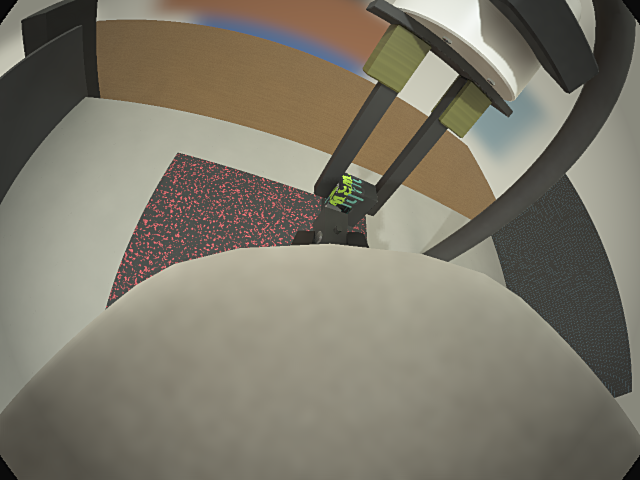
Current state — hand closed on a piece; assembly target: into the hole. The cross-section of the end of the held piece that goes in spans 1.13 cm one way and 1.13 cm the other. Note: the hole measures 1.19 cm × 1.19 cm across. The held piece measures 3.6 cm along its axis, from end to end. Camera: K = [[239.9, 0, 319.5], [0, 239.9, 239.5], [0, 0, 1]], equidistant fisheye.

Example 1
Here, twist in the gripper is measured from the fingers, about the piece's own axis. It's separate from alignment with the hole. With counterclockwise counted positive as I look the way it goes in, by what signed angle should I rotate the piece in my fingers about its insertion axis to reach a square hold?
26.3°
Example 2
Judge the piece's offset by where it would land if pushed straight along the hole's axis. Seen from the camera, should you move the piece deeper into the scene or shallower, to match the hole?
Deeper
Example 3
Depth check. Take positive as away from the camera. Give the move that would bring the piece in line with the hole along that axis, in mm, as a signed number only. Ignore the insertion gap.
+4
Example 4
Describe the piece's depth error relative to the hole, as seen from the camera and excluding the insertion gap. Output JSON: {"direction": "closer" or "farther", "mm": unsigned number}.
{"direction": "closer", "mm": 4}
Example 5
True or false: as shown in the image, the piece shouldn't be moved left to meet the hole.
True
